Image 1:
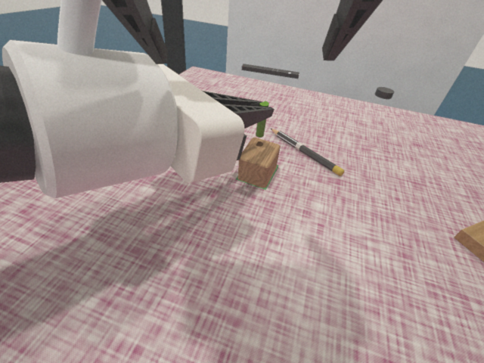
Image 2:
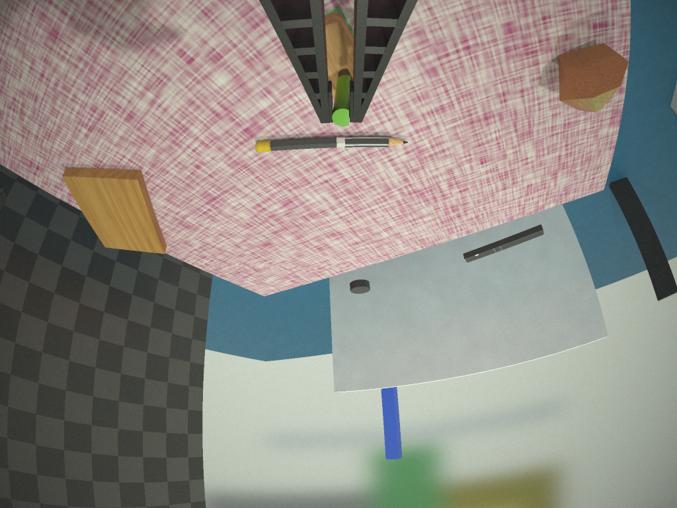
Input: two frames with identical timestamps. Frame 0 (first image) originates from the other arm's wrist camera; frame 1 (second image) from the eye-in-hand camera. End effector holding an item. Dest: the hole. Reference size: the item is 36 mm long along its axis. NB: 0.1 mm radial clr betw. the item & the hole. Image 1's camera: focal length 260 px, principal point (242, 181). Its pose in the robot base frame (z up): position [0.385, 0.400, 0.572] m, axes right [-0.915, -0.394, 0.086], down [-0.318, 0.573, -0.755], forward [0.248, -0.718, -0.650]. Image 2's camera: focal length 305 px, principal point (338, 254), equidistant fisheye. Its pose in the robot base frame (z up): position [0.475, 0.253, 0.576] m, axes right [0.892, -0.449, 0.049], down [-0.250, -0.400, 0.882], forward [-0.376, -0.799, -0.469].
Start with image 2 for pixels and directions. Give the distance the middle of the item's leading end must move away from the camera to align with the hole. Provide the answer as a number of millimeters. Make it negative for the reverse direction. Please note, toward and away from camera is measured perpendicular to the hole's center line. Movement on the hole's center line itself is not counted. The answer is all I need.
1.4
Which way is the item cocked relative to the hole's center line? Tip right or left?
Right
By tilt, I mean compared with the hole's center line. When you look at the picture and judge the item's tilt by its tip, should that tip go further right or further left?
The tip should go further left.
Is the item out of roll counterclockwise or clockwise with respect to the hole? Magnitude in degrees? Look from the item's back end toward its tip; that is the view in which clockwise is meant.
26 degrees clockwise
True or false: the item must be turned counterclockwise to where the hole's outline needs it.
True
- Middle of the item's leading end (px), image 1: (259, 134)
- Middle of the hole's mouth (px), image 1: (259, 143)
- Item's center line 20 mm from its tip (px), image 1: (262, 118)
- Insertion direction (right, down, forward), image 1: [-0.04, 0.69, 0.72]
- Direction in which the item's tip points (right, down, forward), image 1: [-0.07, 0.66, 0.75]
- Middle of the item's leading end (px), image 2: (345, 82)
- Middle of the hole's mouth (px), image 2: (346, 75)
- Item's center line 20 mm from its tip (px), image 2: (344, 100)
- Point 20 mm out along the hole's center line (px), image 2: (346, 91)
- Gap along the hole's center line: 12.4 mm
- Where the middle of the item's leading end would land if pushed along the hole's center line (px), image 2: (344, 73)
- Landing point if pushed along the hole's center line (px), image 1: (258, 144)
